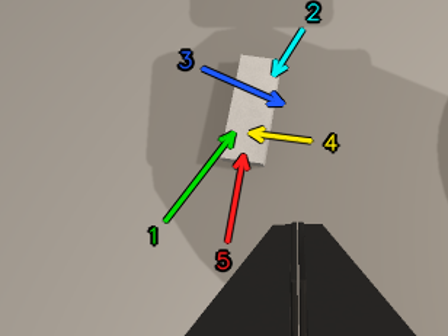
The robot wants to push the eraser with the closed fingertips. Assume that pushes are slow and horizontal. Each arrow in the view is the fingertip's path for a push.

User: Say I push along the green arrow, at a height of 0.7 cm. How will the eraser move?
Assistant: It slides, and turns counterclockwise by about 15° (seen from above).
